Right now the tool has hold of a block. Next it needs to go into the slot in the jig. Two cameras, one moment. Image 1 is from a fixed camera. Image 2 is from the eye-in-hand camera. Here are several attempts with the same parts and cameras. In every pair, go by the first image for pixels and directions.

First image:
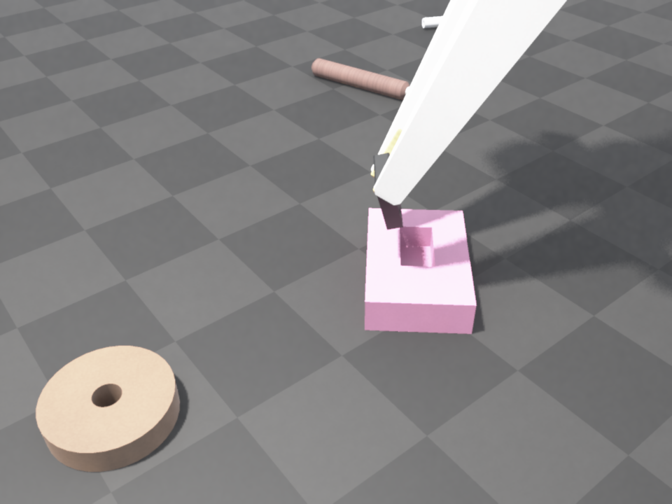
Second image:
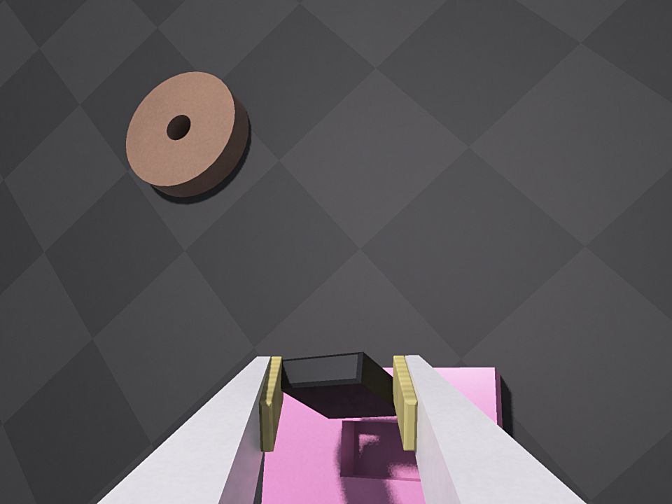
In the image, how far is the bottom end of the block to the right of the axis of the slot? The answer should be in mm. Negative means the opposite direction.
-8.7
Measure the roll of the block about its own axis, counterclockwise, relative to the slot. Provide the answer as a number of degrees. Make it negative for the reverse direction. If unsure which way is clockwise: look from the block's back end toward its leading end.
+2.3
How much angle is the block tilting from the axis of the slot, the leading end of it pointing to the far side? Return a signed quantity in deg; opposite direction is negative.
+9.8
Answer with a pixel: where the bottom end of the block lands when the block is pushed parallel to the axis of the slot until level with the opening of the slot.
(392, 246)

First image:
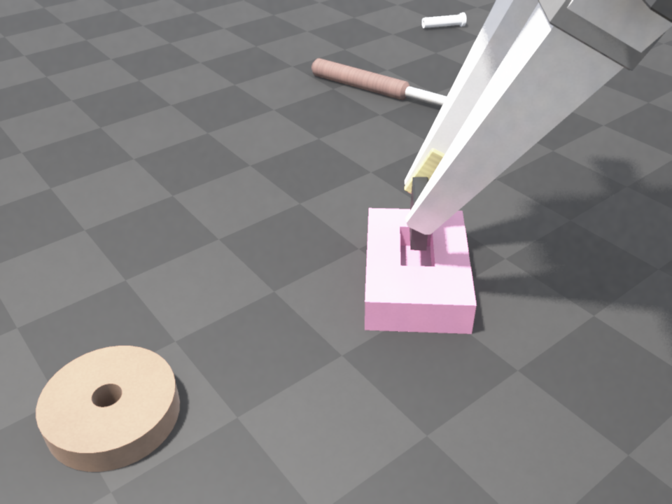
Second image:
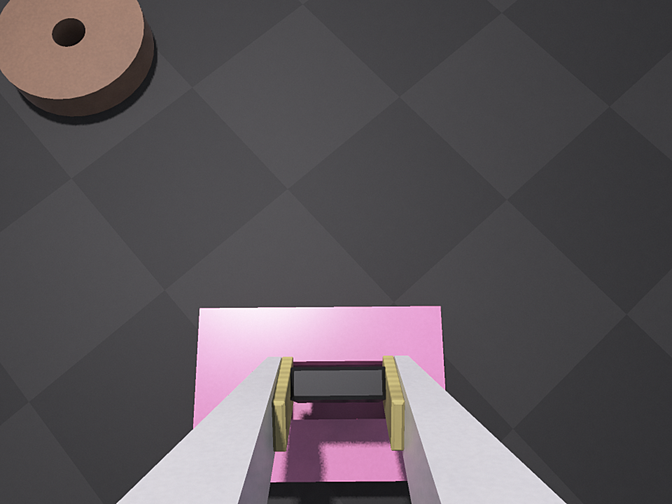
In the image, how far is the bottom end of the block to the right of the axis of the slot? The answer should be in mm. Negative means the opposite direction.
0.0
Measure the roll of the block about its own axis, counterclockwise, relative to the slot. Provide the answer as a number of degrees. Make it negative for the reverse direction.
0.0
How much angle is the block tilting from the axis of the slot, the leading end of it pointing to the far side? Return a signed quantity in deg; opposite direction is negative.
0.0
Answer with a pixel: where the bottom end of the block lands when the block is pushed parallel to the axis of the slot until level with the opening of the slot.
(416, 245)

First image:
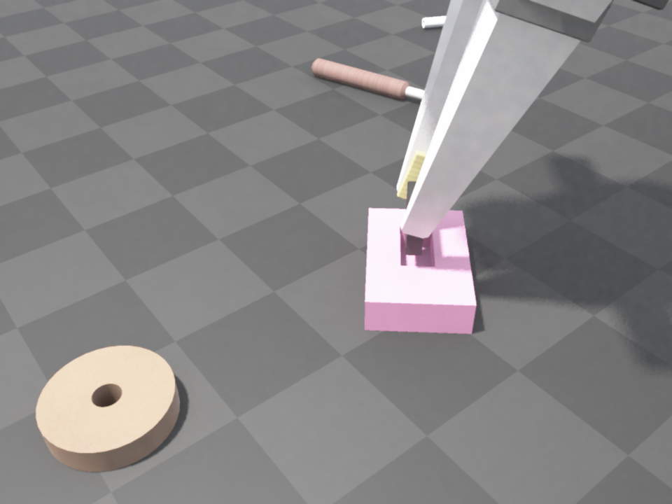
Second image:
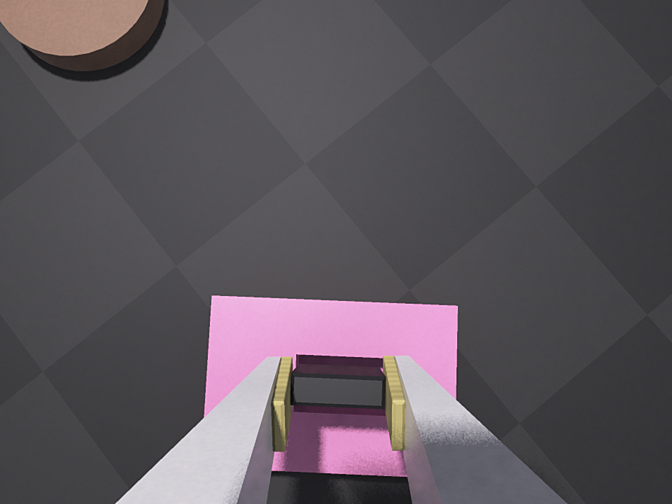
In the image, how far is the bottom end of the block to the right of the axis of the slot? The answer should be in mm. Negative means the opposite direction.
-1.4
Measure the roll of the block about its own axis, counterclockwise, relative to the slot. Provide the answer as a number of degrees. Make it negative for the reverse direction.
0.0
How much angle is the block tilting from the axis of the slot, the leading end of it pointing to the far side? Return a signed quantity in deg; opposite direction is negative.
+0.1
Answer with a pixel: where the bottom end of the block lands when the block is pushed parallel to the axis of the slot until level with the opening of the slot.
(412, 249)
